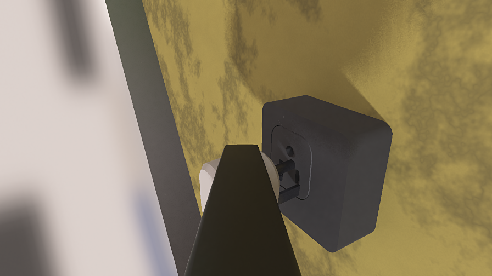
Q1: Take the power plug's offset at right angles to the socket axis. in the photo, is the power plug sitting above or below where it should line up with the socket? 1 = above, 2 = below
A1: 2
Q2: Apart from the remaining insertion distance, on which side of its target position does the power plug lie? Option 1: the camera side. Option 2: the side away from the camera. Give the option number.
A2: 1
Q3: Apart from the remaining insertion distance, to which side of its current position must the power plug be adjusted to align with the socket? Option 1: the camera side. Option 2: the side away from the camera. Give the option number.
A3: 2
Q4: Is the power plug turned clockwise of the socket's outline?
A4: Yes.
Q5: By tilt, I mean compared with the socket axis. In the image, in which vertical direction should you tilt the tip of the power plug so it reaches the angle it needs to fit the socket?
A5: Down
